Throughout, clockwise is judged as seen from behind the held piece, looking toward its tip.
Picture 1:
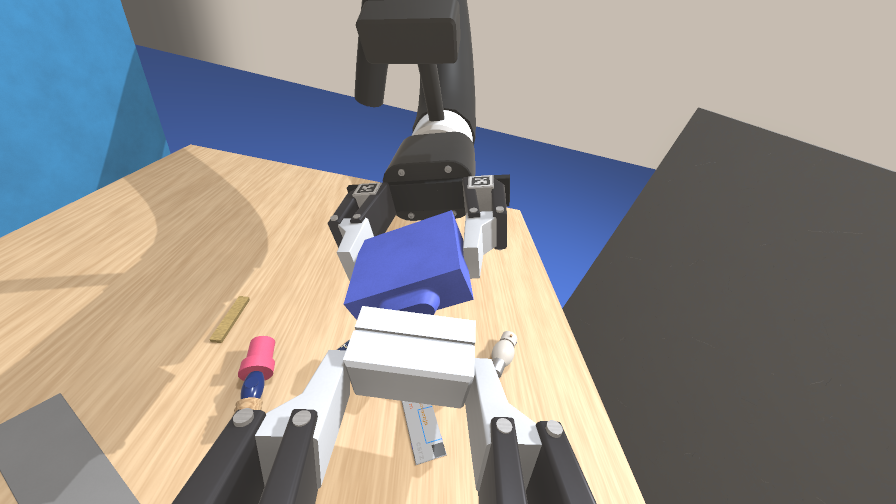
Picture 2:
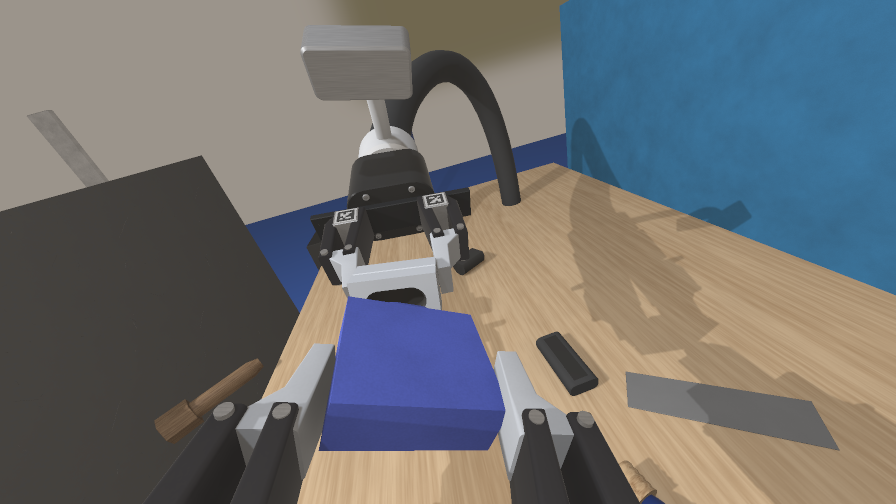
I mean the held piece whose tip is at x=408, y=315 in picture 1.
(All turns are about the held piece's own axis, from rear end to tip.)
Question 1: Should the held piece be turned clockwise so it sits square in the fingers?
no
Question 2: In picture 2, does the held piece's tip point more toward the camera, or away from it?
away
